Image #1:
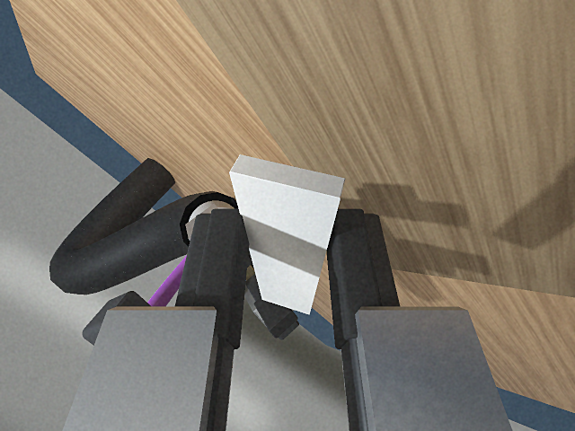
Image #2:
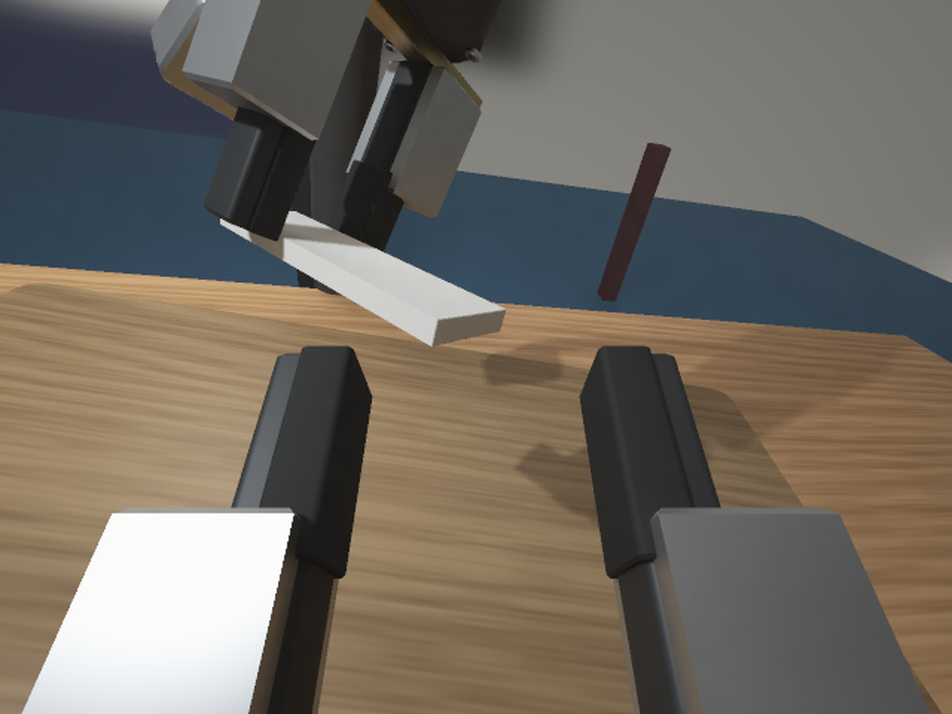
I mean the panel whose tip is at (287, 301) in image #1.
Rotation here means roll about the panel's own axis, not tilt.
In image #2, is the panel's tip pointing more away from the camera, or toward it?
toward
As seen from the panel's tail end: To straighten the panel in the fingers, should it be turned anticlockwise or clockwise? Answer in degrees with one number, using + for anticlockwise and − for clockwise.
17
